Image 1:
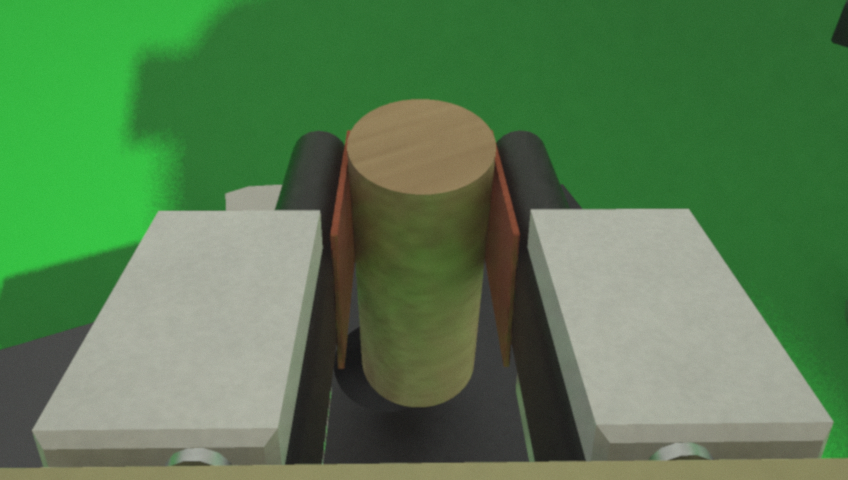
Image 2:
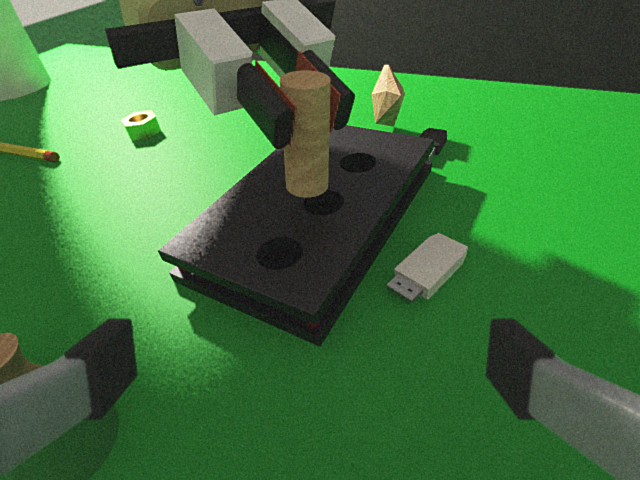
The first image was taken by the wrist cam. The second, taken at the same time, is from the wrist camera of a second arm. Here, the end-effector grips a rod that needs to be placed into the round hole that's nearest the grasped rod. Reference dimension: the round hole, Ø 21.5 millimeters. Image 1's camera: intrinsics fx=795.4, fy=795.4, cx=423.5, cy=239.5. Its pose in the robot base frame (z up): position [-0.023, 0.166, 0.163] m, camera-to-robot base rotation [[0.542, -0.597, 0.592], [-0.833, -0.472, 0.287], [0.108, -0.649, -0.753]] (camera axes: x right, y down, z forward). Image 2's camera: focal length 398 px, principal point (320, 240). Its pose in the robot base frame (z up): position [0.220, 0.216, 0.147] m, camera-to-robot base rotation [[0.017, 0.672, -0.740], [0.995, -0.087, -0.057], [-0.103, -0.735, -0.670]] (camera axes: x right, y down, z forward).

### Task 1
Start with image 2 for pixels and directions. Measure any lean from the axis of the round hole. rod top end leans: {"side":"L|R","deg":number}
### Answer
{"side":"R","deg":6.2}
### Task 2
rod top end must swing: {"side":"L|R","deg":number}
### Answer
{"side":"L","deg":6.2}
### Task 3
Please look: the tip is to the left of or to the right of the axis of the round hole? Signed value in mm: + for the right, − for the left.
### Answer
-7
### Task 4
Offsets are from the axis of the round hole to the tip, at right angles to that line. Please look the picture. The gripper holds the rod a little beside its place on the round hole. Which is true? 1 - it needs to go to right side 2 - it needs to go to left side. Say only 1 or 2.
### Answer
1
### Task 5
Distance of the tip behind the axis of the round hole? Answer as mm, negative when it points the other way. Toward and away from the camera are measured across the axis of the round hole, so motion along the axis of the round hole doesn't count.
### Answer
2
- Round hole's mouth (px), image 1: (386, 364)
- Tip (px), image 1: (418, 358)
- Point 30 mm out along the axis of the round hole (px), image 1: (398, 274)
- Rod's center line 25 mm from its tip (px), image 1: (419, 272)
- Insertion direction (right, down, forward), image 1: [-0.11, 0.65, 0.75]
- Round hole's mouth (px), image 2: (323, 202)
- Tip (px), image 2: (307, 185)
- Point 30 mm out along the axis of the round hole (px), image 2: (317, 151)
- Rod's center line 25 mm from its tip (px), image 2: (306, 139)
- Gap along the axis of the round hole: 11 mm
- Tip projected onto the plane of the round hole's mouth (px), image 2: (309, 202)
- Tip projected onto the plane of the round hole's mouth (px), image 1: (412, 387)
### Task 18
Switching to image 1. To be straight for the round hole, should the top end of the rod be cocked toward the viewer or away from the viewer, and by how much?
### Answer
Toward the viewer, 2.5°
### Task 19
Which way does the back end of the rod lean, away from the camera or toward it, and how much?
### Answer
Away from the camera, 2.5 degrees.
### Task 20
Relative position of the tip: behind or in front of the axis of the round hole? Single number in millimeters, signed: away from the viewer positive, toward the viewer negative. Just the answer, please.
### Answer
-4
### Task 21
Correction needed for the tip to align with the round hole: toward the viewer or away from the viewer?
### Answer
Away
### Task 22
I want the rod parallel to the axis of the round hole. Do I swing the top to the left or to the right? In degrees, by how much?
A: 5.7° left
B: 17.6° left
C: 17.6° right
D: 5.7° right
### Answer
D
